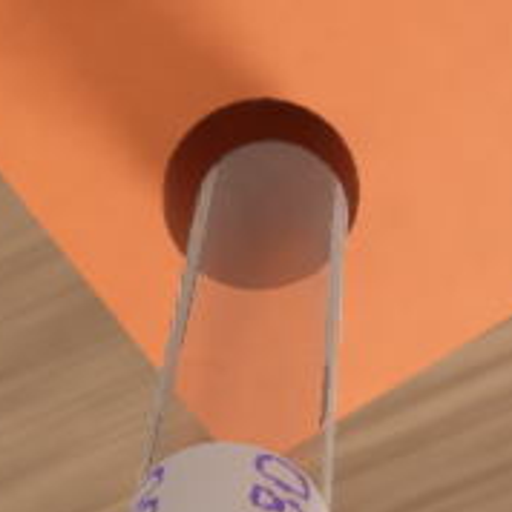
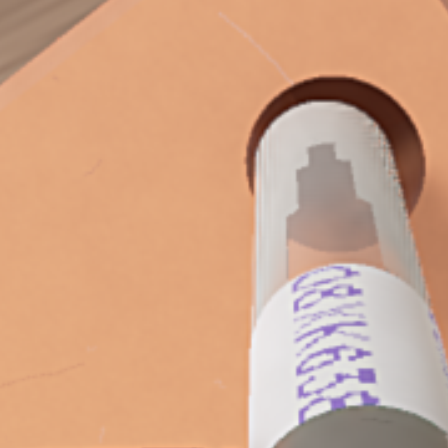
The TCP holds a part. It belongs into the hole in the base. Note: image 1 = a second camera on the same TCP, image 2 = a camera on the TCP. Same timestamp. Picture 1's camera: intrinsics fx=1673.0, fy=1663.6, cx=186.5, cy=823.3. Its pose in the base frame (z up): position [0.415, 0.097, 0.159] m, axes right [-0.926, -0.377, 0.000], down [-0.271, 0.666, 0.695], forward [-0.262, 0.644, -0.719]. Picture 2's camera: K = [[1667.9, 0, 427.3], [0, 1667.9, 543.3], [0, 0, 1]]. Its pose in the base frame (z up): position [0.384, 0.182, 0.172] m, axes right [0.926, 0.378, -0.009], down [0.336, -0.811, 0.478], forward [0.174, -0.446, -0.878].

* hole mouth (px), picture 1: [260, 198]
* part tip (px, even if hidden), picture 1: [272, 211]
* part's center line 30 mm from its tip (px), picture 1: [242, 427]
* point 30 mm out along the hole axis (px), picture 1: [276, 406]
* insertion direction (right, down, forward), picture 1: [0.00, -0.70, 0.72]
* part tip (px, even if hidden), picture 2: [324, 168]
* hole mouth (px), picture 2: [335, 166]
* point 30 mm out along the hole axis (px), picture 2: [309, 295]
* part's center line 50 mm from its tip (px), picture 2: [354, 419]
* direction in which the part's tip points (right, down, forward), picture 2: [-0.09, -0.47, 0.88]
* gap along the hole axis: 1.6 mm
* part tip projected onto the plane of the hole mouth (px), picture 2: [325, 162]
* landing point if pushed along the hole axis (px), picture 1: [271, 202]

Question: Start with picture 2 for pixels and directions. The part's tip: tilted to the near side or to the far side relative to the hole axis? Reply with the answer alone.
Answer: far side

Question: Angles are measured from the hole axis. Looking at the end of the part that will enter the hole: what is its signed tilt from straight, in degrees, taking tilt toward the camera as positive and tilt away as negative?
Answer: -2°

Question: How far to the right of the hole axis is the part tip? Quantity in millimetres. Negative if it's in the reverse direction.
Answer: -0.9

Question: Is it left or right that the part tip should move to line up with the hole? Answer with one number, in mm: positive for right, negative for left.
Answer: 0.9

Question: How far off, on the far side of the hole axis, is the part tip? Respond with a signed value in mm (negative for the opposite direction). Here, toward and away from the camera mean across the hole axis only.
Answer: -0.1

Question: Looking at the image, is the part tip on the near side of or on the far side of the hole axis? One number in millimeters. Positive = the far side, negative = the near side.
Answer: -0.1
